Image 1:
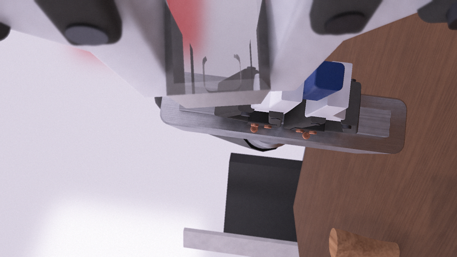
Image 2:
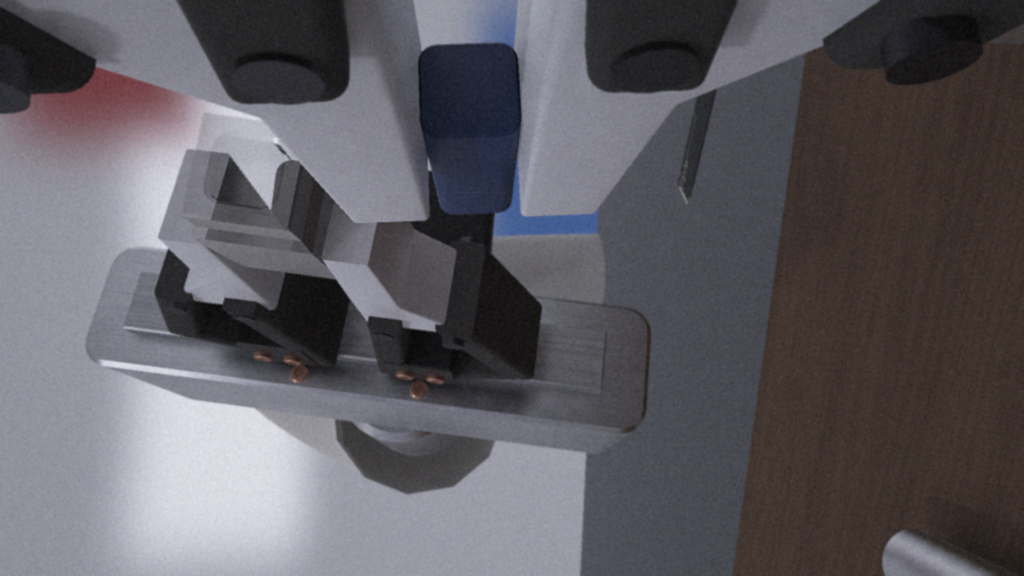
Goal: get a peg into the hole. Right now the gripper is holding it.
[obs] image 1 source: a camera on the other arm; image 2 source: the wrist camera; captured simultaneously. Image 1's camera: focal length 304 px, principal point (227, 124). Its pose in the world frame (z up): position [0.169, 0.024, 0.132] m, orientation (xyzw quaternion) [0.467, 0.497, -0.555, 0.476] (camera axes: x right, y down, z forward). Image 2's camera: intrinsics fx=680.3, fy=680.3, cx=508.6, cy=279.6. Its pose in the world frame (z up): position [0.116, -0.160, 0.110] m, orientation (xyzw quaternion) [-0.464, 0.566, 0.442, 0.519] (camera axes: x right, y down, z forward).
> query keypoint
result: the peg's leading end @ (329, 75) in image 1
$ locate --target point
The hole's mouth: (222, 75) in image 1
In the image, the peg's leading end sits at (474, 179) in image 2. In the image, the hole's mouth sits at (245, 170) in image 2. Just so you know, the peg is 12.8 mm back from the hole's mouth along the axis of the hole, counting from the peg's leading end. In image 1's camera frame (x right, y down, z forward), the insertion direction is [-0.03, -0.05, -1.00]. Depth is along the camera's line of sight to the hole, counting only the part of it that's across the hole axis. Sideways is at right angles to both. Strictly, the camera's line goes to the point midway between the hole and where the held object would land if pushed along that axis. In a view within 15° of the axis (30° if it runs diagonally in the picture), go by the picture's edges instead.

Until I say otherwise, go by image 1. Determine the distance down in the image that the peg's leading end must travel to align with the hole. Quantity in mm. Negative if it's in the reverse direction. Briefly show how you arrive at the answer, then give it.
Tip at (329, 75), hole at (222, 75)
Gap along the axis ≈ 12.8 mm
Pushed straight in, it lands at (343, 65)
Its miss has a component of 9.4 px up in the image
Scale that way ≈ 3.48 px/mm
Offset = 9.4 / 3.48 = 2.7 mm
Answer: +2.7

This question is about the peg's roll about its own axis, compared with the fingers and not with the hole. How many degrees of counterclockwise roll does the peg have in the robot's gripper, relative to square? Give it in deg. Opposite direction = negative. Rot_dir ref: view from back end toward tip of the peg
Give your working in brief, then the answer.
Across its tip, its midline runs from (328, 89) to (331, 61)
Square in the fingers, that would run from (328, 89) to (331, 61)
So it's rolled about 0°
Answer: 0

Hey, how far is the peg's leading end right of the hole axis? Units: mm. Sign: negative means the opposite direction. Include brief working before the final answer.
Tip at (329, 75), hole at (222, 75)
Gap along the axis ≈ 12.8 mm
Pushed straight in, it lands at (343, 65)
Its miss has a component of 121.3 px right
Scale that way ≈ 3.53 px/mm
Offset = 121.3 / 3.53 = 34.4 mm
Answer: +34.4

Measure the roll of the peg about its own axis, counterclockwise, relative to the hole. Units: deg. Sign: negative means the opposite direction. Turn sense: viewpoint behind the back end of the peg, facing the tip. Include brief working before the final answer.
Across its tip, its midline runs from (328, 89) to (331, 61)
Matched to the hole, that would run from (330, 89) to (328, 61)
So it's rolled about 11° counterclockwise
Answer: +11
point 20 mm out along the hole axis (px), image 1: (225, 87)
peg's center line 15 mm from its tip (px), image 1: (317, 83)
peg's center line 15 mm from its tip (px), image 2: (472, 133)
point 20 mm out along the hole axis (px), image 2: (186, 113)
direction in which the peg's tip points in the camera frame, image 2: [-0.03, 0.18, 0.98]
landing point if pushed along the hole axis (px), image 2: (476, 207)
